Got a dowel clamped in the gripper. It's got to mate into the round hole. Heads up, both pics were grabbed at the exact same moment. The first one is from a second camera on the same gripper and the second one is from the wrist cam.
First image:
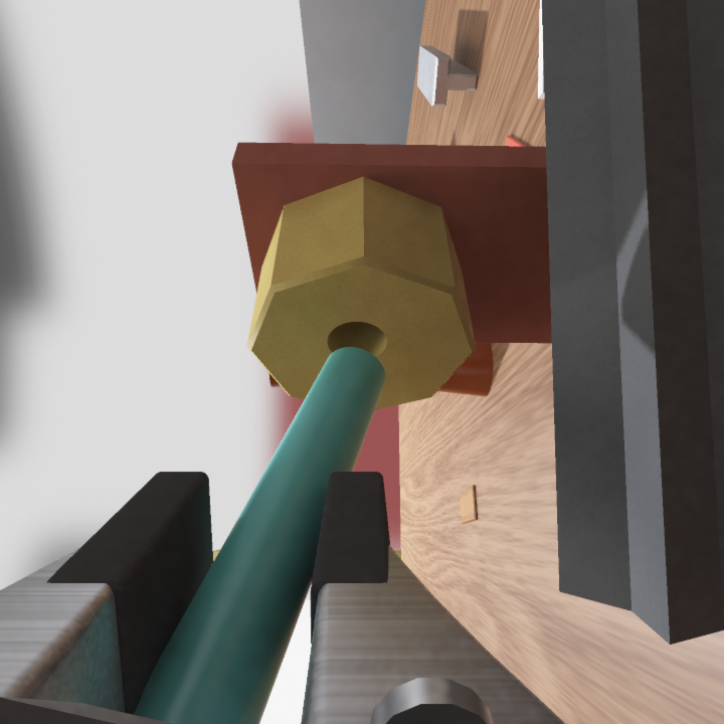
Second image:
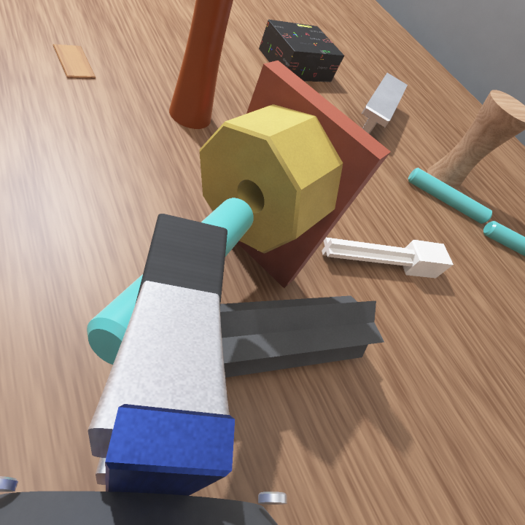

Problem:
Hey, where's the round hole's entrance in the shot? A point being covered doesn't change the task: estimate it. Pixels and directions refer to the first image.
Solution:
(357, 342)

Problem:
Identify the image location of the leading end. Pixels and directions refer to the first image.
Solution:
(357, 369)

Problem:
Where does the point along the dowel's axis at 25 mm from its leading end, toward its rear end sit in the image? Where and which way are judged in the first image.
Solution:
(321, 445)

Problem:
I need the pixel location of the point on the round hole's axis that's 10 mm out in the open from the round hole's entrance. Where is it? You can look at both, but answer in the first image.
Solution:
(356, 375)

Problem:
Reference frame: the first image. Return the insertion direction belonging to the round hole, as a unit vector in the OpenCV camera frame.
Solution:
[0.00, -0.77, 0.64]

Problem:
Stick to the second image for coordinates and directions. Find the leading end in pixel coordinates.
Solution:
(238, 213)

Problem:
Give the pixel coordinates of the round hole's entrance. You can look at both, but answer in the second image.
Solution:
(250, 196)

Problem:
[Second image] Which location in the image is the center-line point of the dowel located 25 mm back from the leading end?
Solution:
(210, 242)

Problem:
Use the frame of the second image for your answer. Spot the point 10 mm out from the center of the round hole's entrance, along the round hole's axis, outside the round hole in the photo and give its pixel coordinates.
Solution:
(233, 206)

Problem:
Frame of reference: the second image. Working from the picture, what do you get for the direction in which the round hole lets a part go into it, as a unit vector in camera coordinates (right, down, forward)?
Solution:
[0.63, -0.48, 0.62]

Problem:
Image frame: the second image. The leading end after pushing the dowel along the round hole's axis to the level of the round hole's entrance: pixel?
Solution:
(256, 202)

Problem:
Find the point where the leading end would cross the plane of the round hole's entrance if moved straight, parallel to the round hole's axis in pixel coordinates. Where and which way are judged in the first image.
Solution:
(357, 332)

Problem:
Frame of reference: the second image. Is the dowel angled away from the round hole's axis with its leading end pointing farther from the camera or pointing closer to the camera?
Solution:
farther

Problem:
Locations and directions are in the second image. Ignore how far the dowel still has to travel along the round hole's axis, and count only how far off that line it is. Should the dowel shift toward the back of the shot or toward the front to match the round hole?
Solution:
Toward the back

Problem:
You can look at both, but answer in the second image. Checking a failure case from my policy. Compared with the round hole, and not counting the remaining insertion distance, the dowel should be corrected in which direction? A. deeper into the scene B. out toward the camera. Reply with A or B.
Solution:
A

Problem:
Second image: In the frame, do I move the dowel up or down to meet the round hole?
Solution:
up

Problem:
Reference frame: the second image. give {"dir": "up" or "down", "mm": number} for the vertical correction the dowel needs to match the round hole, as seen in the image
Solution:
{"dir": "up", "mm": 3.2}
